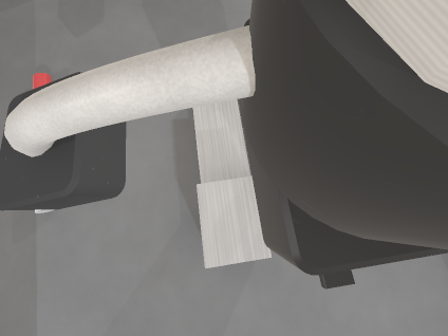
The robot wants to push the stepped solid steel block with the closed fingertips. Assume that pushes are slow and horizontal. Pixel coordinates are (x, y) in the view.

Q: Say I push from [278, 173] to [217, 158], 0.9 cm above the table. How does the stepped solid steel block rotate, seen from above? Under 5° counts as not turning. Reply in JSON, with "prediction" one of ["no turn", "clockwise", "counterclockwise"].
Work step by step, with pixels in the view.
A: In the view, it goes mostly left.
The center of mass is at [227, 187].
The push's line passes above the center of mass.
Pushing left, above the center of mass, turns it counterclockwise.
Answer: {"prediction": "counterclockwise"}
